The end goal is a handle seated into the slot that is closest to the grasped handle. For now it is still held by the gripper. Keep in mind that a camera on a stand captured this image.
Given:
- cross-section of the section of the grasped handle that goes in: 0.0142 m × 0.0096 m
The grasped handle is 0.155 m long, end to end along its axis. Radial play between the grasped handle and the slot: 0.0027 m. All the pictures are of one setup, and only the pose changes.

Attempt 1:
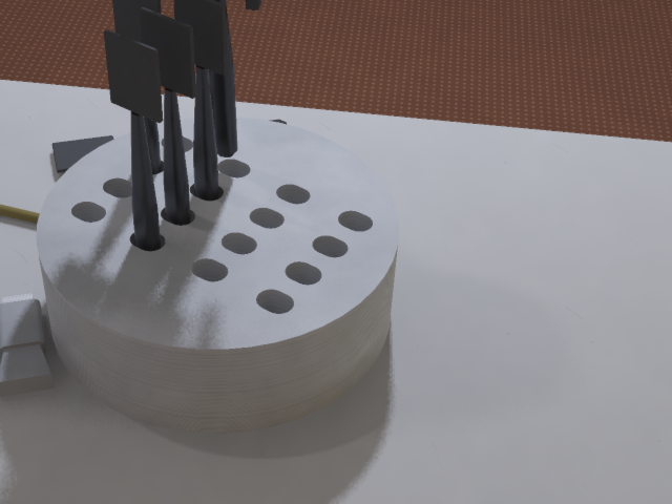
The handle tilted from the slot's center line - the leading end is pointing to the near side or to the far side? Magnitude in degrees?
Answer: 0°
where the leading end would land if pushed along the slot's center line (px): (225, 166)
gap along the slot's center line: 8.7 mm

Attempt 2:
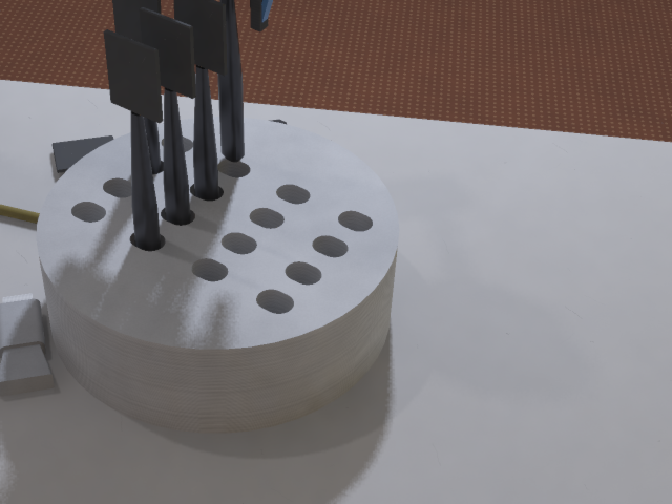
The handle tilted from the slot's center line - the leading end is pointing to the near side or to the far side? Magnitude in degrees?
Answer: far side, 3°
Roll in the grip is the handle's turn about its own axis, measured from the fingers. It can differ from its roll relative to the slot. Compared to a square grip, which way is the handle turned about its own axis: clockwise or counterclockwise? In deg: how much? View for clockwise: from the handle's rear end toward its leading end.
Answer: counterclockwise, 1°
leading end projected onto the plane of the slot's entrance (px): (233, 158)
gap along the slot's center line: 0.3 mm

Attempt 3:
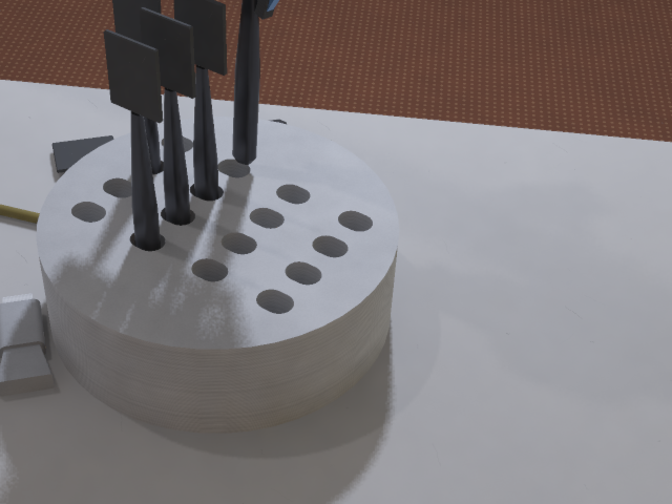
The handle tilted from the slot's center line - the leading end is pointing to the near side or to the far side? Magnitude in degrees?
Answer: near side, 5°
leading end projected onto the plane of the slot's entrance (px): (244, 168)
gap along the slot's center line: 4.7 mm

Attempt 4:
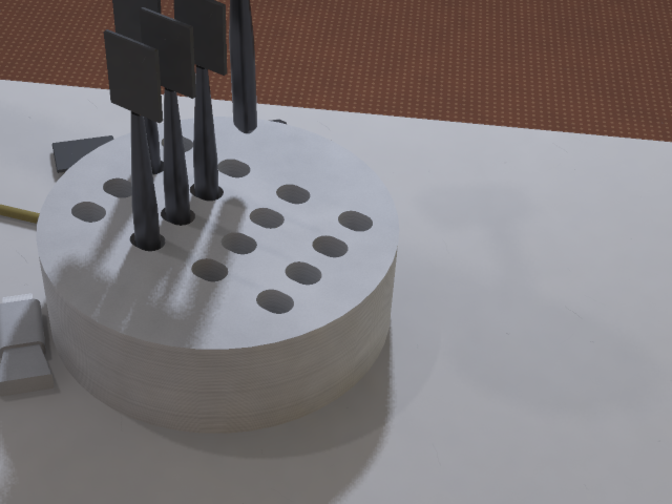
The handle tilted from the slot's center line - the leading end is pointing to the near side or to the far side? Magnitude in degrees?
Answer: far side, 2°
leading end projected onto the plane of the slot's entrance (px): (246, 169)
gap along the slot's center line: 27.7 mm
